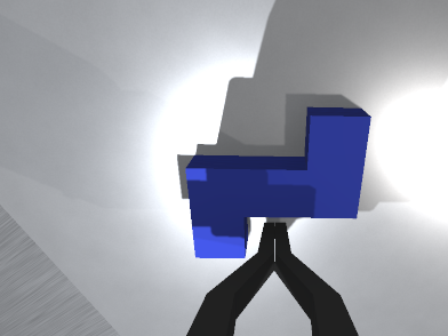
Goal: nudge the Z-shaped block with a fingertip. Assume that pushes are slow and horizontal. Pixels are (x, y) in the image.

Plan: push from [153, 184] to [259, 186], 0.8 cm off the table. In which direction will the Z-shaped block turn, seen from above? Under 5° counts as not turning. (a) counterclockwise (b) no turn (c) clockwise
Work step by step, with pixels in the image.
In the image, it goes mostly right.
The center of mass is at [274, 186].
The push's line passes through the center of mass.
Pushing right, through the center of mass, slides it with almost no turn.
Answer: b
